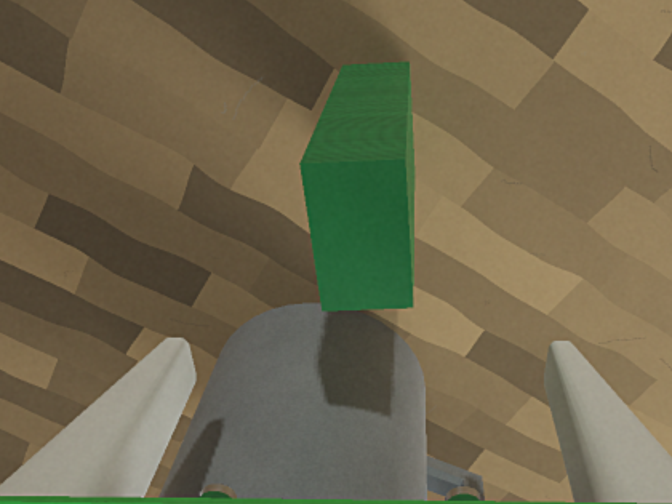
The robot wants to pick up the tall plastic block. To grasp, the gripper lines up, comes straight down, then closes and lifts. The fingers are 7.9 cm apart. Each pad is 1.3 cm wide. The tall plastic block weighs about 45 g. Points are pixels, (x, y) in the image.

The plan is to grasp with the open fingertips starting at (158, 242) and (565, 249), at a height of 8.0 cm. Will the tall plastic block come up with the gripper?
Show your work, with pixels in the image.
Way in: clear.
Between the pads: nothing. They close 0.2 cm short of it.
Answer: No.
